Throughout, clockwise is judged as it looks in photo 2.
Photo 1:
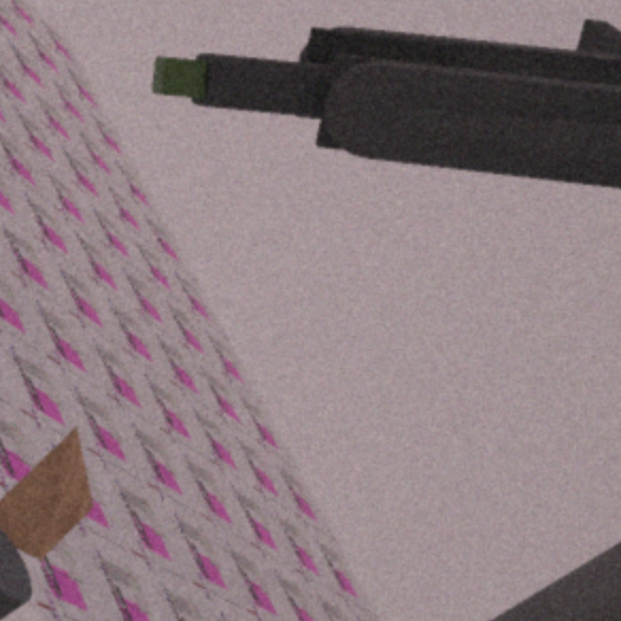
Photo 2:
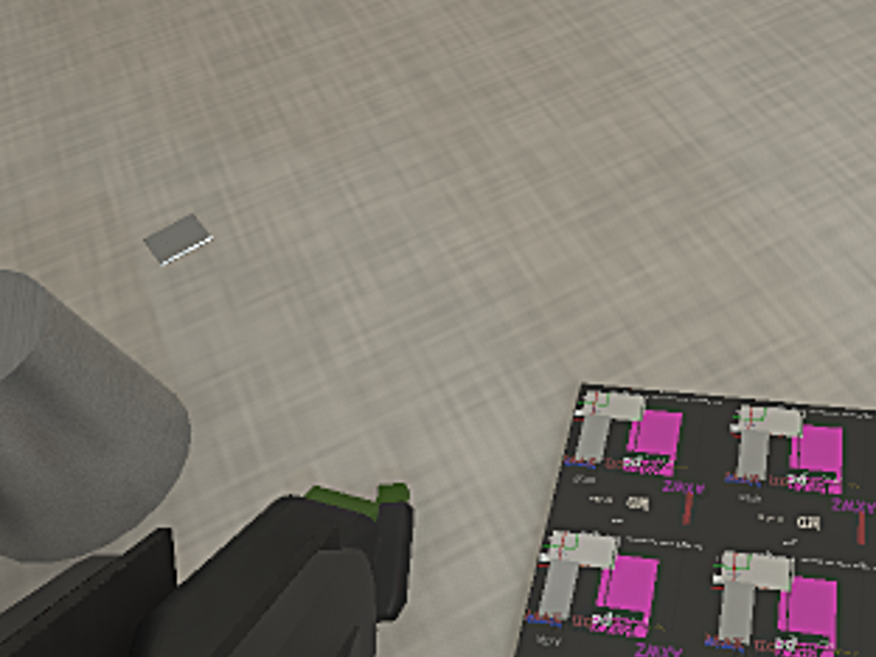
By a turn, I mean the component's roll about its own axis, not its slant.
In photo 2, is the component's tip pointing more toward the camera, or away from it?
away
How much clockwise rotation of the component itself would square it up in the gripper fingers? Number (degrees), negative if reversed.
-17
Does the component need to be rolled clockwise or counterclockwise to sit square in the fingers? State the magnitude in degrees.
counterclockwise, 17°
